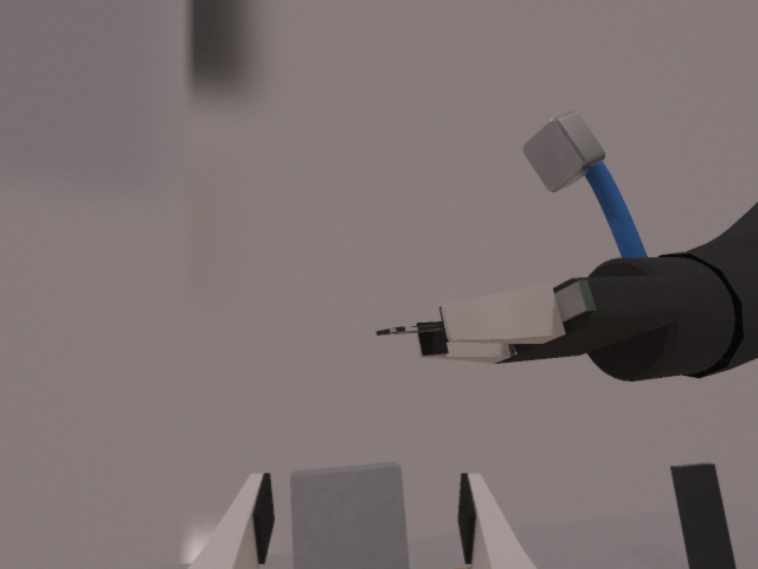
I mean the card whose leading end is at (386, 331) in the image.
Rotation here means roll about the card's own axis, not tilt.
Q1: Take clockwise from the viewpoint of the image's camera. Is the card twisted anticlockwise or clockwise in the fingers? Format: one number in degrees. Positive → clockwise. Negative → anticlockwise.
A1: 12
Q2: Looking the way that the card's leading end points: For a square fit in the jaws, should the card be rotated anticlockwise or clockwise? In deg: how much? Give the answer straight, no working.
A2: clockwise, 12°
